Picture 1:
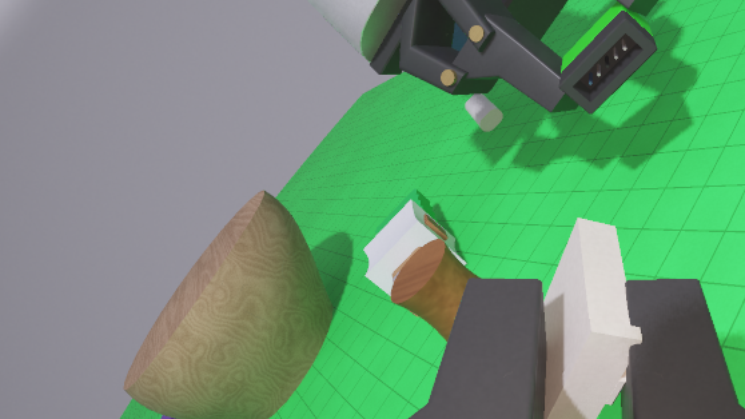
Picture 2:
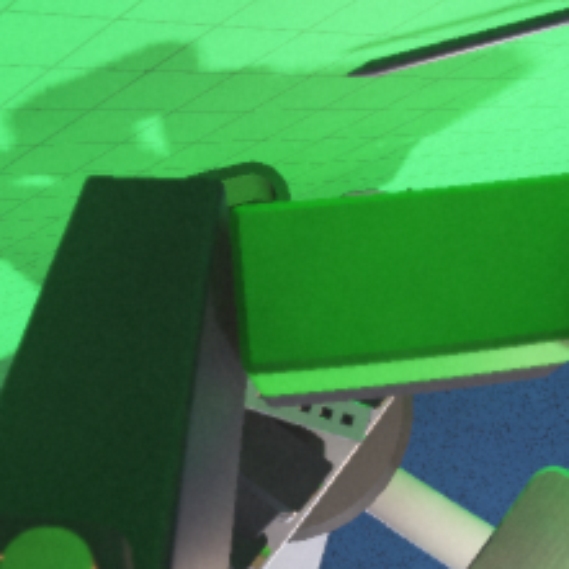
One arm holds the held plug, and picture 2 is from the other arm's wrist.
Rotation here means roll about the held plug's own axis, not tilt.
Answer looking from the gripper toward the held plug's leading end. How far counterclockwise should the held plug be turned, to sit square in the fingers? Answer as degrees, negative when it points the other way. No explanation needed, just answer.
19
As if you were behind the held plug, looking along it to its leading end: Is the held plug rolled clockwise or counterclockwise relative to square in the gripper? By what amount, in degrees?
Clockwise, 19 degrees
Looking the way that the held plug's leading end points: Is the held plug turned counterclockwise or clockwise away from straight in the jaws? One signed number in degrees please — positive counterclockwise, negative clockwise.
-19
